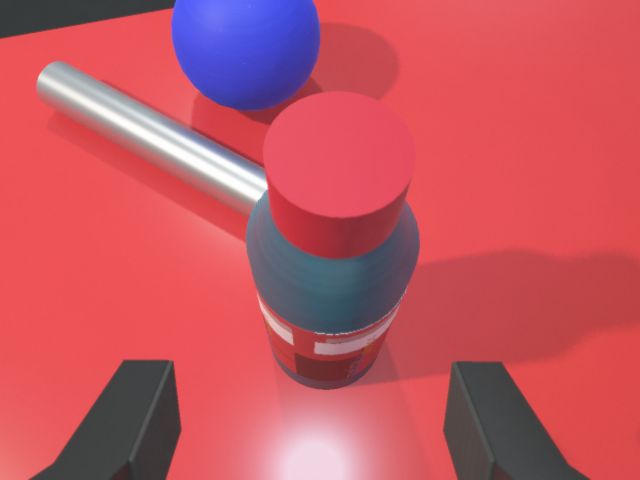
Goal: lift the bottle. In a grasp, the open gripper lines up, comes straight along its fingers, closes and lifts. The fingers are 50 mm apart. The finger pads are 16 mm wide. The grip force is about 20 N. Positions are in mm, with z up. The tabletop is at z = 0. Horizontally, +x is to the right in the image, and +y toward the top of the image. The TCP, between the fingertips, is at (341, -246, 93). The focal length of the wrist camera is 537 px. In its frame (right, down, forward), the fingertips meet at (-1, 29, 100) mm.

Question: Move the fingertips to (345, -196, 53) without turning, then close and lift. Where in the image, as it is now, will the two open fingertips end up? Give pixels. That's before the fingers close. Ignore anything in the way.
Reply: (242, 248) and (412, 249)

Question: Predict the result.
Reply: It's held firmly, and lifts cleanly.

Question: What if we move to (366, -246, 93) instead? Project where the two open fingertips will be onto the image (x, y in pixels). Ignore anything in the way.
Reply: (310, 396) and (578, 397)

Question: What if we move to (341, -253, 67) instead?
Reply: (200, 451) and (423, 451)

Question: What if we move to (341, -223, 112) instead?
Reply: (169, 240) and (457, 242)

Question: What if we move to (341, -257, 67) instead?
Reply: (198, 470) and (425, 471)

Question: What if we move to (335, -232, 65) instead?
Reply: (185, 361) and (389, 362)

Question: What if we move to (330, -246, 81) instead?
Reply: (134, 406) and (377, 407)

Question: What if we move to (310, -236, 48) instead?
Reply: (101, 389) and (287, 390)
